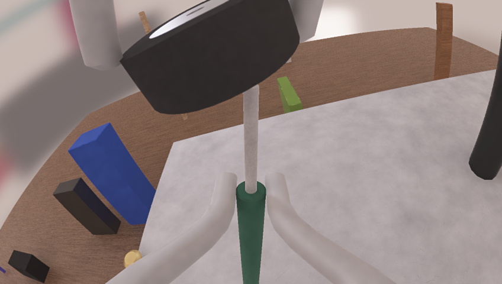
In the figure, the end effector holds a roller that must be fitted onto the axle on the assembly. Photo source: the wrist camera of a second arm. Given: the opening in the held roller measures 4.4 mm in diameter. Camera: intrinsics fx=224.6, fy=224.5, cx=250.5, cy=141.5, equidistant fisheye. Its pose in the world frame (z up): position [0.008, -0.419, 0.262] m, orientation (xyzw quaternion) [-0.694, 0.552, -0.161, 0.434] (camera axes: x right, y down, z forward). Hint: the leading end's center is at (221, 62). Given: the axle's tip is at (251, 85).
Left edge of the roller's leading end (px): (156, 92)
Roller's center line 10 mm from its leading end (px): (202, 25)
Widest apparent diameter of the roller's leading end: 161 px
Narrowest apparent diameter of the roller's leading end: 58 px
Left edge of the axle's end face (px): (243, 86)
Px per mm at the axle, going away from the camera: 1.3
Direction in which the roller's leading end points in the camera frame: [0.36, 0.66, 0.66]
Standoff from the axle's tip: 7.2 mm
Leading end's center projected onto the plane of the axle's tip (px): (223, 90)

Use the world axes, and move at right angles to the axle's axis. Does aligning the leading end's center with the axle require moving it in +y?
No

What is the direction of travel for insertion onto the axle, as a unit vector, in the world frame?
[-0.12, 0.23, -0.97]

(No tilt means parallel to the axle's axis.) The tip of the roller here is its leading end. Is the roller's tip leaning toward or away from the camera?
It's leaning away from the camera.

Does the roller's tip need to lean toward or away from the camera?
It needs to lean toward the camera.

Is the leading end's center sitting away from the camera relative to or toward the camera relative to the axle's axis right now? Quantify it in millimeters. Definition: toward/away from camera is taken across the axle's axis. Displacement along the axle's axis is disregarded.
2.9 mm toward

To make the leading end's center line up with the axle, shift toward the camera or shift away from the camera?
Away

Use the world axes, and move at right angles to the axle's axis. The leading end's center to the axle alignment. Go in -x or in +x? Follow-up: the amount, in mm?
5.5 mm +x

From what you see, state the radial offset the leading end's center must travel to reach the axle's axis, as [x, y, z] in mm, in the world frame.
[5.5, -5.0, -1.9]

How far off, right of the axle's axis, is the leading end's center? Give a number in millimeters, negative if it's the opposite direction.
-7.1
